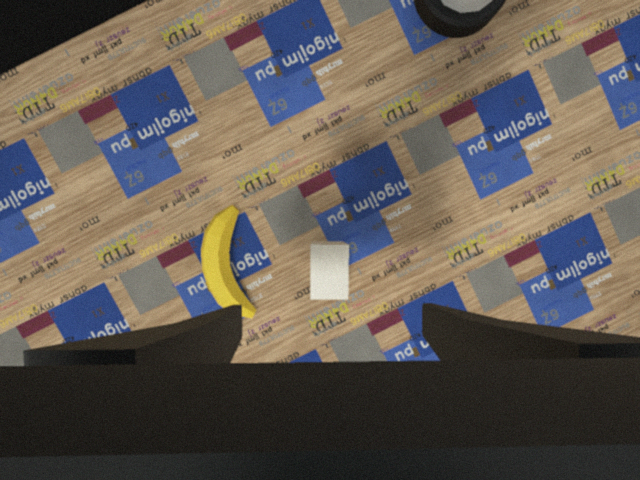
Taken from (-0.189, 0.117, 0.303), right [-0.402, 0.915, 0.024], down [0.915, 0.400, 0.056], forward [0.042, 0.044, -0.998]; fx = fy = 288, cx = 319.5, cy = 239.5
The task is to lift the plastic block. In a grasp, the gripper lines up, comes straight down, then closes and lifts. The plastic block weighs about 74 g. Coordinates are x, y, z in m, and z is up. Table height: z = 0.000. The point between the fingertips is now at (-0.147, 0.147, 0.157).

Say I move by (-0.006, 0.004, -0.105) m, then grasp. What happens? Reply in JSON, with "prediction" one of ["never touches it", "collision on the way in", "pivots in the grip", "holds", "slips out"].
{"prediction": "never touches it"}
